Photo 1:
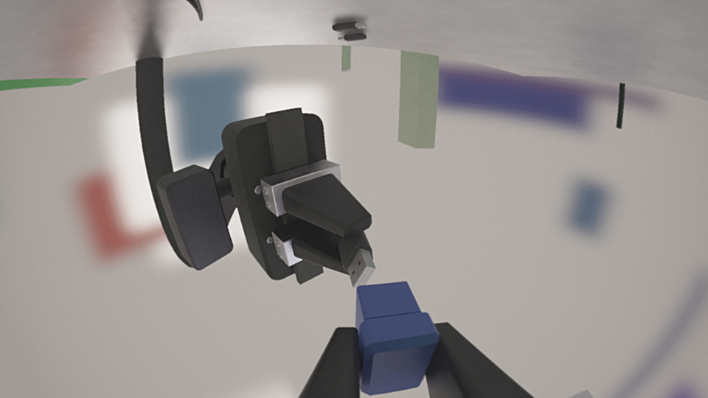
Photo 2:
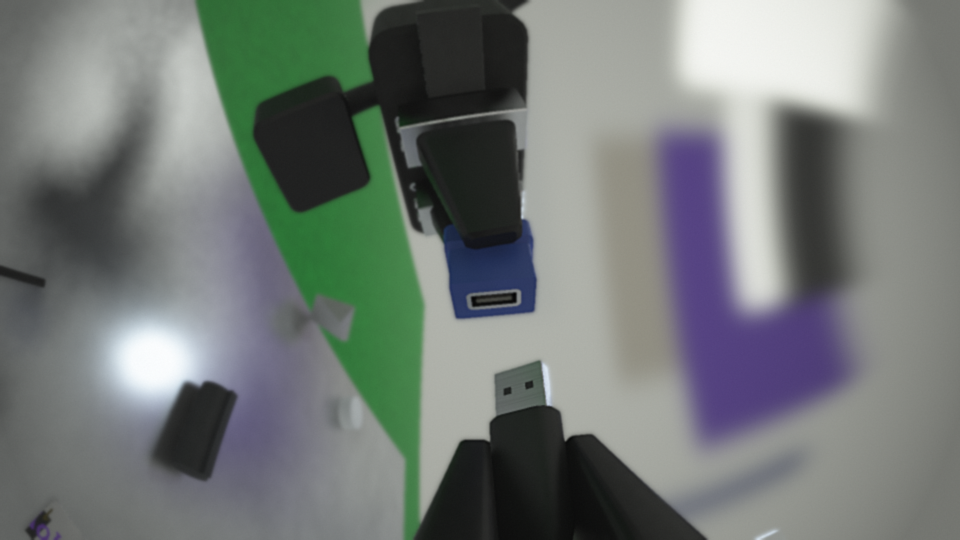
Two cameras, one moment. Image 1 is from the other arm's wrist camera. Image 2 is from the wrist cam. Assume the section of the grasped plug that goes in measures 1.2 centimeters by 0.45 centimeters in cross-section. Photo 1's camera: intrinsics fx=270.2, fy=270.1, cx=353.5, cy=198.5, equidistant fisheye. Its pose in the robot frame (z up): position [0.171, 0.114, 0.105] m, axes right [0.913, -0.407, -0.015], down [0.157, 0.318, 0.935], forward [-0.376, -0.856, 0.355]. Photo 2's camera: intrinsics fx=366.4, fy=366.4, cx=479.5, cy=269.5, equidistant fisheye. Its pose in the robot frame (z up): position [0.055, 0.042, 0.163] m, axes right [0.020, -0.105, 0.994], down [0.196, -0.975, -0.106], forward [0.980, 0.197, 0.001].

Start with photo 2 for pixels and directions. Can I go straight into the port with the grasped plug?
No. Tilt the grasped plug's back end 2.2° to the right and 3.0° away from the viewer, pivoting on its tip. Twist it 25.5° clockwise, as seen from its back end. Shift the grasped plug 4.5 mm to the left and 0.7 mm away from the viewer. Then slide it straight in.
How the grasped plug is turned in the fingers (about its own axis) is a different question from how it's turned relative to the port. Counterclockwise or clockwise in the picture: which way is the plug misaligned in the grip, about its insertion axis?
counterclockwise
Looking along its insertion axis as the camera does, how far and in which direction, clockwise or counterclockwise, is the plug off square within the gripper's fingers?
It's 30.5° counterclockwise off square in the fingers.
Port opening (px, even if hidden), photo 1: (380, 310)
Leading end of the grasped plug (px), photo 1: (364, 278)
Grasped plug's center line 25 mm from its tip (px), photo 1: (352, 243)
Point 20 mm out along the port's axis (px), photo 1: (368, 273)
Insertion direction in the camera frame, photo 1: [0.14, 0.37, -0.92]
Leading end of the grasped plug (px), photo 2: (520, 370)
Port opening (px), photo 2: (494, 299)
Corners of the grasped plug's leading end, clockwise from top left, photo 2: (493, 373), (540, 358), (547, 367), (502, 381)
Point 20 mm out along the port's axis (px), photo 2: (500, 364)
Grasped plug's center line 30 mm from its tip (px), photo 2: (530, 497)
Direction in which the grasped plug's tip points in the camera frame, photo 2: [-0.01, -0.69, 0.72]
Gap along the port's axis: 22.6 mm
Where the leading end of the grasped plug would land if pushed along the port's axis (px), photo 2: (510, 295)
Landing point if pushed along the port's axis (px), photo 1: (376, 320)
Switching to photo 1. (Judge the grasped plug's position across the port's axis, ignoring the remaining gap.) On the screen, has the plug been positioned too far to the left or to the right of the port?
It has been positioned too far to the left.
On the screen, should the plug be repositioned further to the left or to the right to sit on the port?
It should be repositioned further to the right.
